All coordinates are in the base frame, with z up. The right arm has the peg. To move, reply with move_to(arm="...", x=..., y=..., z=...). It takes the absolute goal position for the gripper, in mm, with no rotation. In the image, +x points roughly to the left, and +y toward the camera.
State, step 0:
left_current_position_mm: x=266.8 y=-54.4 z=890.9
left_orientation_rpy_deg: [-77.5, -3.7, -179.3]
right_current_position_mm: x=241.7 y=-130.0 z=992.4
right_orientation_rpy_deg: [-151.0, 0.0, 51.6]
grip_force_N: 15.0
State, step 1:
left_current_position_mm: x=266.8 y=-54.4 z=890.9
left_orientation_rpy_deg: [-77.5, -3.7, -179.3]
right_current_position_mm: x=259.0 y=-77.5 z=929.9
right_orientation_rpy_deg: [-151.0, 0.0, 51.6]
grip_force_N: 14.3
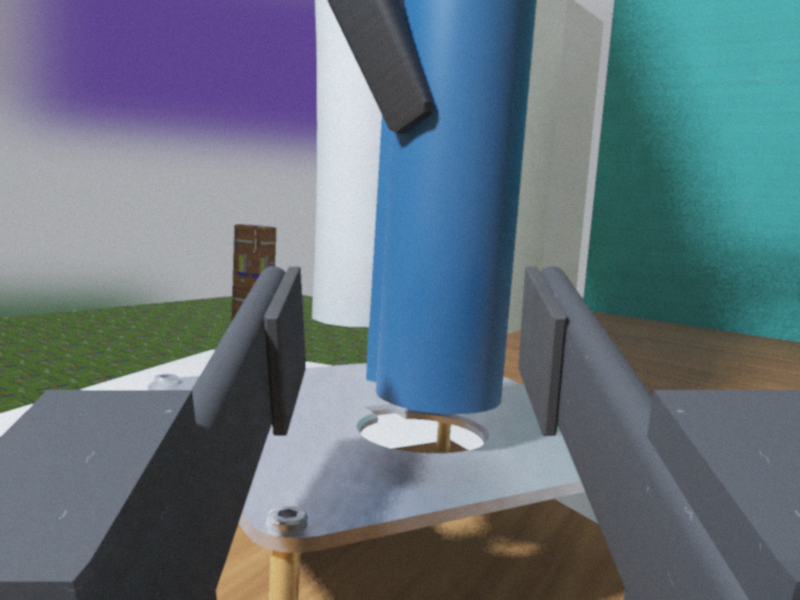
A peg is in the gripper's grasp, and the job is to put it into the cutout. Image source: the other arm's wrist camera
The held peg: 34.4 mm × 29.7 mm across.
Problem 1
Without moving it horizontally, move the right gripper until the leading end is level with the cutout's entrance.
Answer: move_to(arm="right", x=259.0, y=-77.5, z=919.6)

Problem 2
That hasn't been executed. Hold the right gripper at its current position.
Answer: move_to(arm="right", x=259.0, y=-77.5, z=929.9)
